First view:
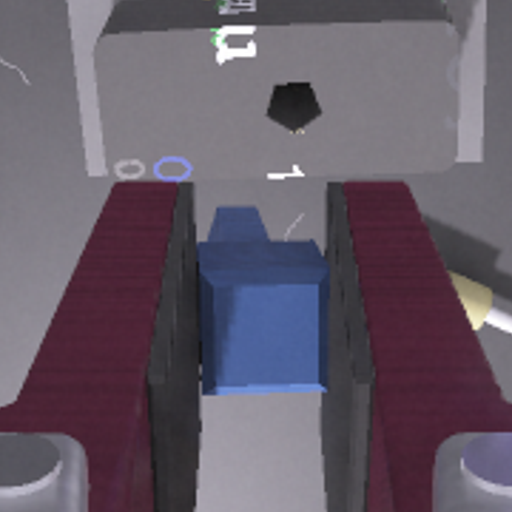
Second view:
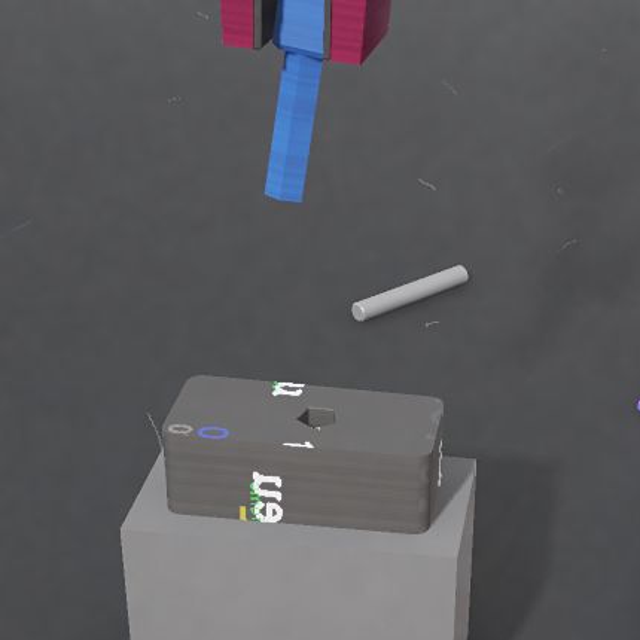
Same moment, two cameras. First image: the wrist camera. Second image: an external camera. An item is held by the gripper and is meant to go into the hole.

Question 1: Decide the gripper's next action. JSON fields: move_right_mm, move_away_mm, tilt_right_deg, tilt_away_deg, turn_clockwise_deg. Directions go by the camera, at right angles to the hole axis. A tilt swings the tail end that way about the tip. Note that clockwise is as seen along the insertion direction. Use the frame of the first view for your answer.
{"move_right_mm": 6.4, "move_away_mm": 2.1, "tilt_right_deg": -5, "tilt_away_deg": 15, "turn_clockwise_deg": -3}
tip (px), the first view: (237, 232)
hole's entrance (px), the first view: (293, 105)
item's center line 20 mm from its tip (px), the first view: (249, 276)
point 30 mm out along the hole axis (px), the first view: (294, 192)
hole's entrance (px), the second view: (317, 417)
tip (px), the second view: (284, 197)
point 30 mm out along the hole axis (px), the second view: (316, 281)
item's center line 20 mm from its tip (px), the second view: (300, 89)
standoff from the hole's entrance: 45.5 mm
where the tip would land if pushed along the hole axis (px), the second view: (289, 407)
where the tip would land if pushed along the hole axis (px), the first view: (249, 90)
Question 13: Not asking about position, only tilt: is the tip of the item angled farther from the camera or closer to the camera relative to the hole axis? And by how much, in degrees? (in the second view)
13° closer
